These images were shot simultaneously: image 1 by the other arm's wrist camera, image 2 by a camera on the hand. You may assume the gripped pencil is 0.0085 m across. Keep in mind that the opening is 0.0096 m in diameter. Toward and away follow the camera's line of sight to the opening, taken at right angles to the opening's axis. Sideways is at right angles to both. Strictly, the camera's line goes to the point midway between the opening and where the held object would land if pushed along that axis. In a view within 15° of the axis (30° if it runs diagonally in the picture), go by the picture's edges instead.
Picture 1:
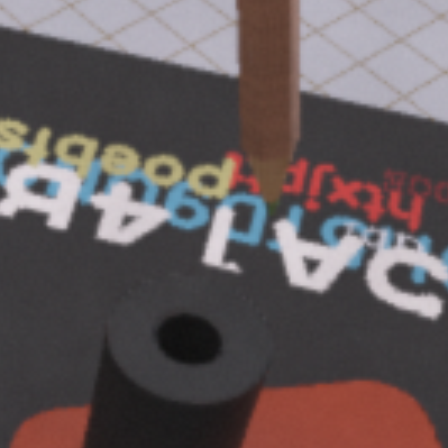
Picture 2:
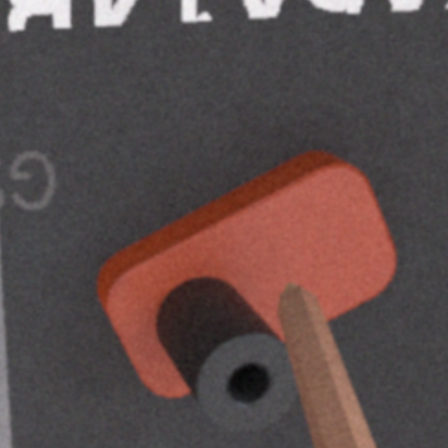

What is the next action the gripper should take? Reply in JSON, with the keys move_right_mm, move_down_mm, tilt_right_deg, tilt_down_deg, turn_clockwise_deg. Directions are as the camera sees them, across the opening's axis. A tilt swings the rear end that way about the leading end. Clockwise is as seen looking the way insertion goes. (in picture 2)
{"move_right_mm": -6.2, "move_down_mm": 24.5, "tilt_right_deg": 12, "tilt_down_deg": 0, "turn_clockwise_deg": 0}
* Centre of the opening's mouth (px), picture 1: (189, 335)
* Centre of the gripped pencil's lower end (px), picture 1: (271, 214)
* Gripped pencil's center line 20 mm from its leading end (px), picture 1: (269, 114)
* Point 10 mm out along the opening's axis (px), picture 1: (201, 292)
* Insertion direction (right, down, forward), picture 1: [0.01, 0.61, 0.79]
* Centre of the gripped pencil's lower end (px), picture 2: (289, 283)
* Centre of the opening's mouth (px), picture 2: (249, 385)
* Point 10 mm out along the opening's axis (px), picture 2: (262, 402)
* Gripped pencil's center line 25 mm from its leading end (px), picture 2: (302, 321)
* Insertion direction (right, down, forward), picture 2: [-0.14, -0.40, 0.90]
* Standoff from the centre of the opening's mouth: 3.5 mm
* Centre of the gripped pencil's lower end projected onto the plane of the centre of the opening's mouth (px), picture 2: (284, 279)
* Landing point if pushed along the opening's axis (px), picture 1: (266, 229)
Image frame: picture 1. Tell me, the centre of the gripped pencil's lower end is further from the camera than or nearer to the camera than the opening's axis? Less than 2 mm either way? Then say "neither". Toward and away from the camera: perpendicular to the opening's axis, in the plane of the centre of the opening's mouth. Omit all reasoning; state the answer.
Further
